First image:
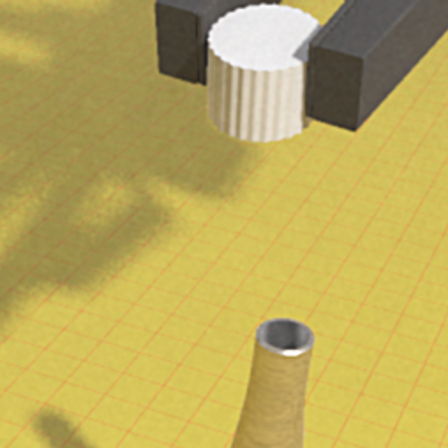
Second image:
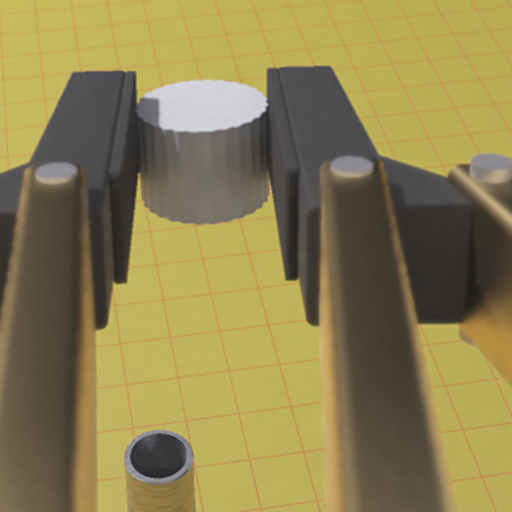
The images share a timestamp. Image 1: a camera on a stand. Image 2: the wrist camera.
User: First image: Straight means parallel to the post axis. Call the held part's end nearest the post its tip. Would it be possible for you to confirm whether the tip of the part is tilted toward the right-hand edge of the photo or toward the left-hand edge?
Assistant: It is tilted toward the right-hand edge.

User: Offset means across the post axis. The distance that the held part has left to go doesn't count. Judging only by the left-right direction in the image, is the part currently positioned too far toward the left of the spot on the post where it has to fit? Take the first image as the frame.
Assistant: Yes

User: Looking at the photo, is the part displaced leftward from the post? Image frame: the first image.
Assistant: Yes

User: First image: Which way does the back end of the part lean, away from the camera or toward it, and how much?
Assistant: Toward the camera, 9 degrees.
